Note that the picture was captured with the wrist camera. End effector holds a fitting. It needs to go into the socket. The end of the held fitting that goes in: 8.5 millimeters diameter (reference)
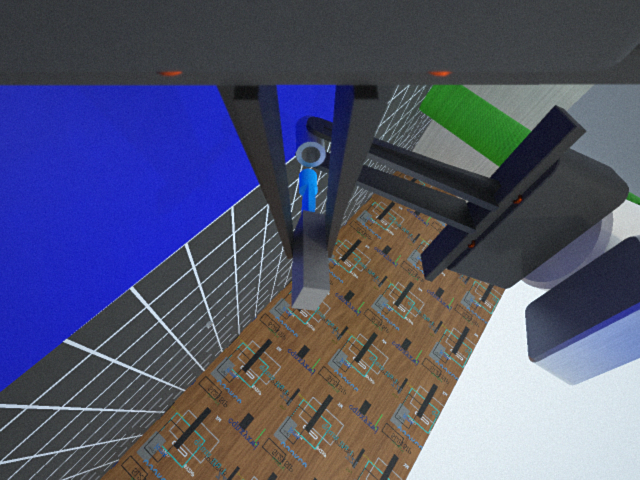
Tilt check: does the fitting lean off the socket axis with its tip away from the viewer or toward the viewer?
Toward
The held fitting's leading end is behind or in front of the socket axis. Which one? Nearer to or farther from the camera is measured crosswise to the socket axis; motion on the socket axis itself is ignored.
Behind
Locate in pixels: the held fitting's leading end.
(307, 175)
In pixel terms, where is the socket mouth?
(310, 154)
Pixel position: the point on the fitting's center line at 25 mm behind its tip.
(308, 214)
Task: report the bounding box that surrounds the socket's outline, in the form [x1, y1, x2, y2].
[301, 146, 320, 162]
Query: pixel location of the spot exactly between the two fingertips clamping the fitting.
(308, 246)
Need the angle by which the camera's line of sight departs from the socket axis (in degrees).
34°
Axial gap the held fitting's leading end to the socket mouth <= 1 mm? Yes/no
Yes
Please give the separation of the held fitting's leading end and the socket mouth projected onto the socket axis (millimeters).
0.5 mm
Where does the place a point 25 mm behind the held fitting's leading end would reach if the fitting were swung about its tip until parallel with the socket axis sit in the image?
(310, 210)
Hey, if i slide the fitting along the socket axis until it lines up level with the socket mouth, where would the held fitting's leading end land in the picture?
(307, 174)
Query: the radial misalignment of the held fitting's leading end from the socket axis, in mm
11.1 mm
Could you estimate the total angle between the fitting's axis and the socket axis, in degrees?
5°
